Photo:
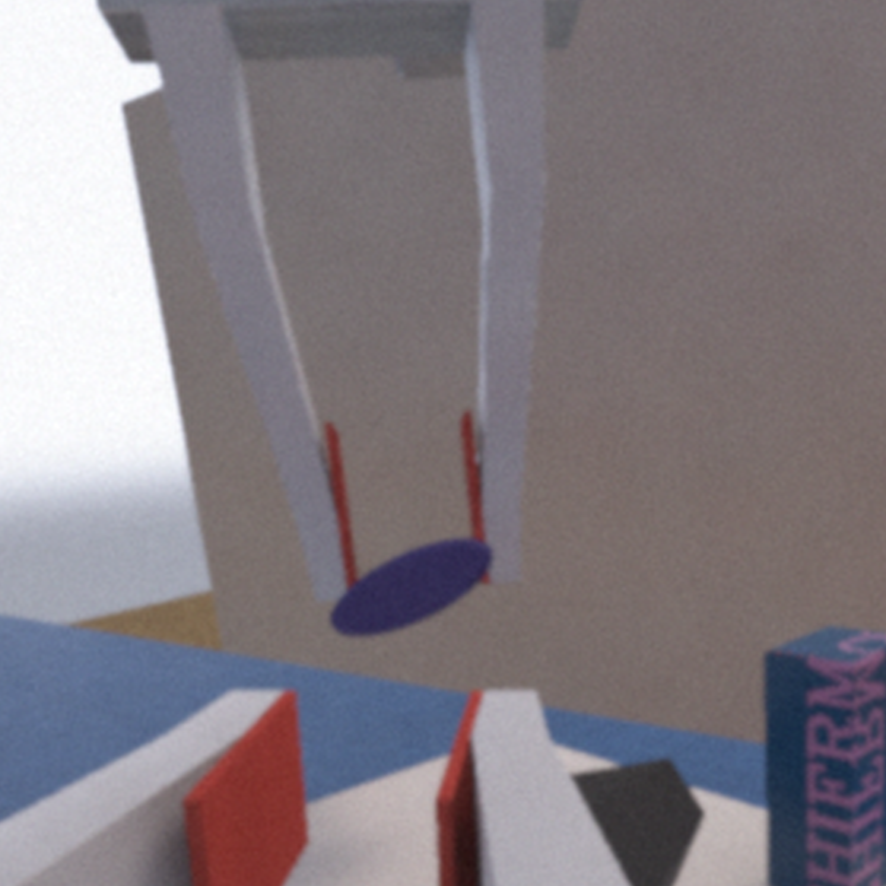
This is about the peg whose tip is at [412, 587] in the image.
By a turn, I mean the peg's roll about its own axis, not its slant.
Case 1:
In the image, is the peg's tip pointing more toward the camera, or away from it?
Toward
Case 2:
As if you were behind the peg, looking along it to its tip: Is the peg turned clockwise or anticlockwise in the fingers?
Clockwise
